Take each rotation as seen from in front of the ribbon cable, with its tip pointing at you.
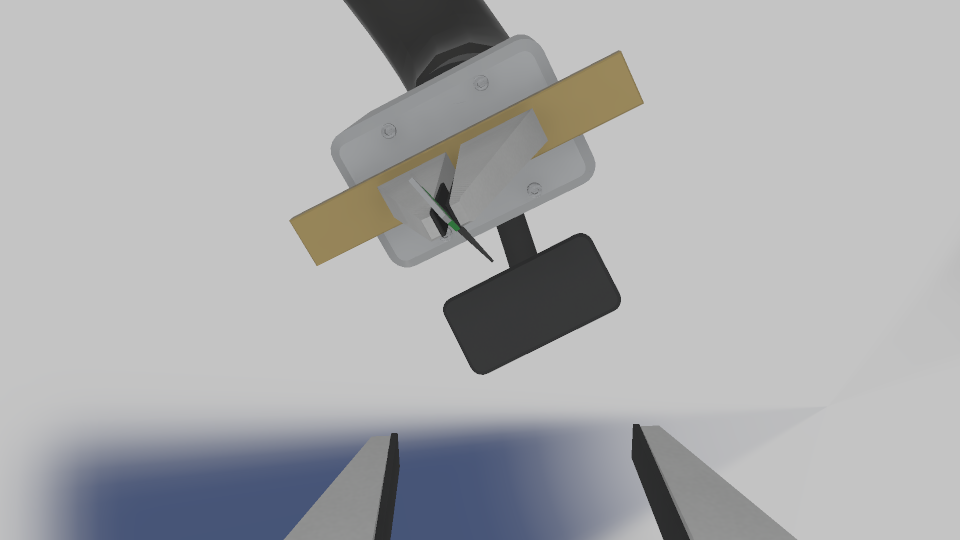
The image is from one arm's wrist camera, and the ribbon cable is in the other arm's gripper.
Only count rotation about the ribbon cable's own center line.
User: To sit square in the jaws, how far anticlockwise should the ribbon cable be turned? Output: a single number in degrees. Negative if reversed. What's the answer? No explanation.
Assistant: -18

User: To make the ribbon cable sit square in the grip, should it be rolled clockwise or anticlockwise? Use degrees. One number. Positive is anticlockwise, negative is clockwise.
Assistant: -18
